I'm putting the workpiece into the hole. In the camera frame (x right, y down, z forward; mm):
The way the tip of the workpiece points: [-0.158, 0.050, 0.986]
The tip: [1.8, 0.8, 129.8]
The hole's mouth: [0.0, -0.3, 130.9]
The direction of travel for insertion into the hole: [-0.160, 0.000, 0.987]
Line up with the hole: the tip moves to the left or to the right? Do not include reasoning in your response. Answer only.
Left
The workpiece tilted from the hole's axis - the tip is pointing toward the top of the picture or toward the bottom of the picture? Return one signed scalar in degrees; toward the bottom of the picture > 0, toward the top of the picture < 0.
+3
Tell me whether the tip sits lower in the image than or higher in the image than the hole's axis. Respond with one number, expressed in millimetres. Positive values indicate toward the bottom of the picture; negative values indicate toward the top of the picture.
+1.2
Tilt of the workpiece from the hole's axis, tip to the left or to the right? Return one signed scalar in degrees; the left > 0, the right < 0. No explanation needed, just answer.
0
